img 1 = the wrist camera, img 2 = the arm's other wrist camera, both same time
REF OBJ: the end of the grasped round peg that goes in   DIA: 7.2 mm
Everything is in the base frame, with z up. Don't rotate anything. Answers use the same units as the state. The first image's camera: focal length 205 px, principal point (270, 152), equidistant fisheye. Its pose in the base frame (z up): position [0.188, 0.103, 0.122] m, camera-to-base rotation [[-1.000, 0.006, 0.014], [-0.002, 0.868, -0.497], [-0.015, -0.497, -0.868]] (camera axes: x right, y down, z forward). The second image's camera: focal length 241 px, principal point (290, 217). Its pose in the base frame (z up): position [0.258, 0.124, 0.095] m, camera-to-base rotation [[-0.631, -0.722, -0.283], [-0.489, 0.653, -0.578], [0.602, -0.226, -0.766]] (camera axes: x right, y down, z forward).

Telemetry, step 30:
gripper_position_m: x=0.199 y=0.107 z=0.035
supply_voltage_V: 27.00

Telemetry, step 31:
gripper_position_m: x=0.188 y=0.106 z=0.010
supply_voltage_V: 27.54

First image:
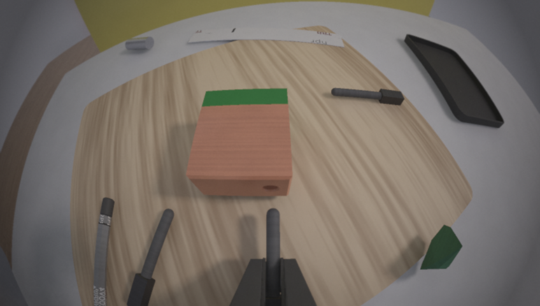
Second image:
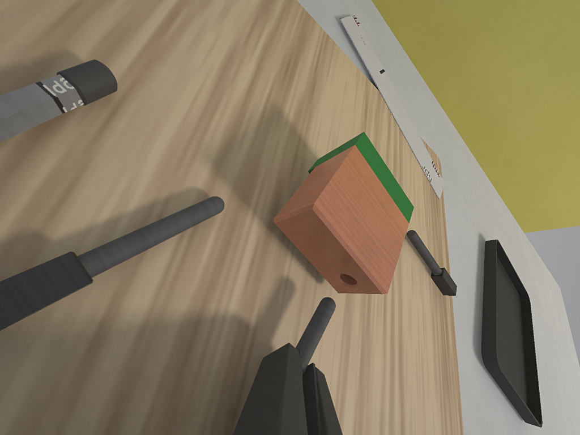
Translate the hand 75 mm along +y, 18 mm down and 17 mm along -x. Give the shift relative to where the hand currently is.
x=-0.017 y=0.075 z=-0.018
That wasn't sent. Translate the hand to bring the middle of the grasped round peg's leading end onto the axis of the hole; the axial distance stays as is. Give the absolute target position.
x=0.189 y=0.106 z=0.017
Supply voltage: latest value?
27.54 V
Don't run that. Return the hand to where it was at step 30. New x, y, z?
x=0.199 y=0.107 z=0.035
